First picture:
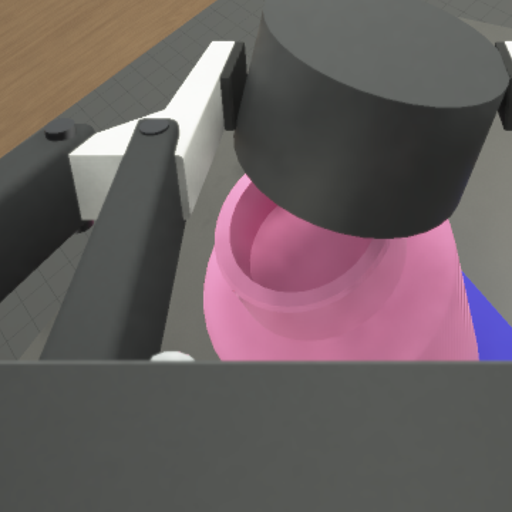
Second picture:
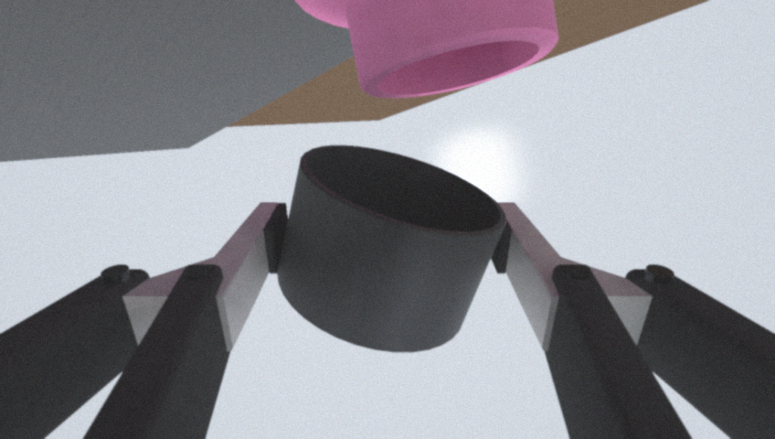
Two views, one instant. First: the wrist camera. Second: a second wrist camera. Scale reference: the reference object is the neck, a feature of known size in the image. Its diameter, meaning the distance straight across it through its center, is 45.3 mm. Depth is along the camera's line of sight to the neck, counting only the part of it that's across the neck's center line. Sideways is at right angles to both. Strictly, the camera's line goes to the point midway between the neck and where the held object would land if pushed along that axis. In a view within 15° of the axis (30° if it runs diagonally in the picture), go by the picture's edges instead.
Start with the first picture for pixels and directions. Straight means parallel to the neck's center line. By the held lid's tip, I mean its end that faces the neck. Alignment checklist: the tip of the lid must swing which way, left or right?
right

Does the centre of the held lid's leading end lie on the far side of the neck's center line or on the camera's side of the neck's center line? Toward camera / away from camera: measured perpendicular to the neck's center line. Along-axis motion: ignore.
Camera's side

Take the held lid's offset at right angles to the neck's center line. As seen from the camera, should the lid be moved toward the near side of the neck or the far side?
far

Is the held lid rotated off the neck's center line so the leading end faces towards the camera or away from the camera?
Towards

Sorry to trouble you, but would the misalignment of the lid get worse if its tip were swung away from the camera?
No

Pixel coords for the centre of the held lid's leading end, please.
[349, 153]

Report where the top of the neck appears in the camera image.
[303, 216]

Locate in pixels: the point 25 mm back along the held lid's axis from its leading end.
[382, 53]

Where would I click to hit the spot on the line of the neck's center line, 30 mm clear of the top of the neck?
[266, 143]

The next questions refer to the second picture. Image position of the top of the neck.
[455, 71]

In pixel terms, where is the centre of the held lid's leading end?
[405, 182]

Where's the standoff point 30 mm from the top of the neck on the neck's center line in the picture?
[478, 198]

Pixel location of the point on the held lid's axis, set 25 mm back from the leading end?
[377, 270]

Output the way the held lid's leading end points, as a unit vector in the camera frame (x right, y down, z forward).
[0.27, -0.88, -0.39]

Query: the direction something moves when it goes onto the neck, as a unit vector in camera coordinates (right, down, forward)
[-0.19, -0.98, -0.08]

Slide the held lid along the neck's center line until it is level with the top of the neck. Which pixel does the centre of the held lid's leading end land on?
[386, 85]

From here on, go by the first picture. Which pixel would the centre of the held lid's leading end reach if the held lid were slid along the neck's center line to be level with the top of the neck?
[370, 209]

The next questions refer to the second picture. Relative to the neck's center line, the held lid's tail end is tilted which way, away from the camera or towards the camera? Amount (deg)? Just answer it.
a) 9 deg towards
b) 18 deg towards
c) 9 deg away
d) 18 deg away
d

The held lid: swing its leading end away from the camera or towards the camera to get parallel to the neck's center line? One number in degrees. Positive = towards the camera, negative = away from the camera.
-18
